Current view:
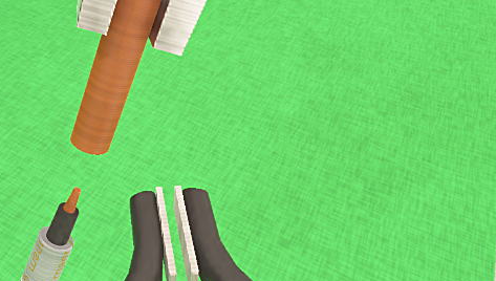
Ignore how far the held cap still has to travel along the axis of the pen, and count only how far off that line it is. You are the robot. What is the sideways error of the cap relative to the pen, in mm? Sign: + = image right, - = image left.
-2.2 mm
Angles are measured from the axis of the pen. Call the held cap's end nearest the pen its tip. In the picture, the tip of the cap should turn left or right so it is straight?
left
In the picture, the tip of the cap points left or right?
right
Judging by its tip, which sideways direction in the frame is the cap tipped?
Right
